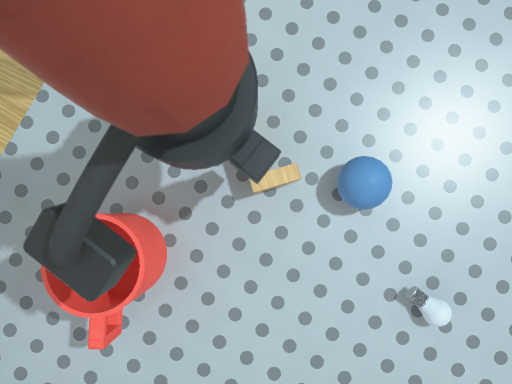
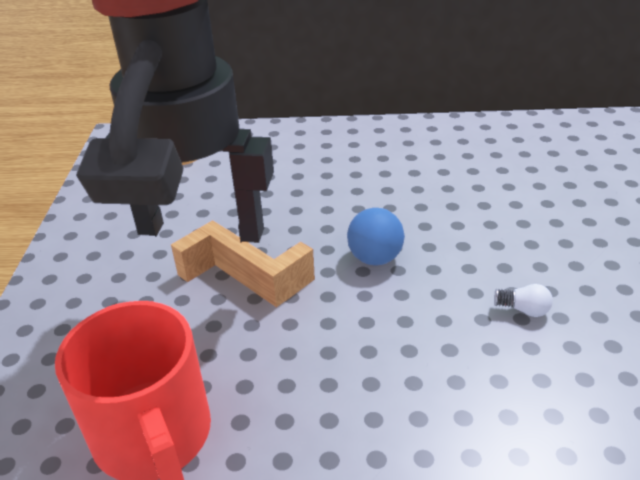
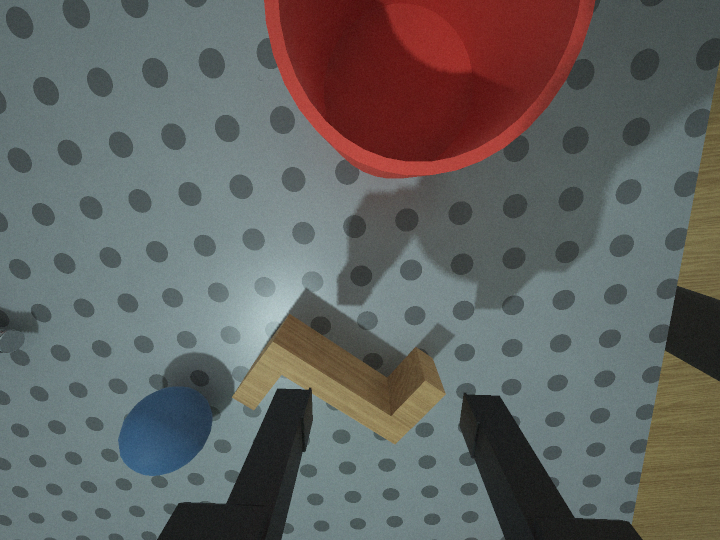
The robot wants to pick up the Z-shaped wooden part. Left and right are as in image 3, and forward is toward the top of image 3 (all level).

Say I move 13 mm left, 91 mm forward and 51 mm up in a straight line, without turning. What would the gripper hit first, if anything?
Nothing
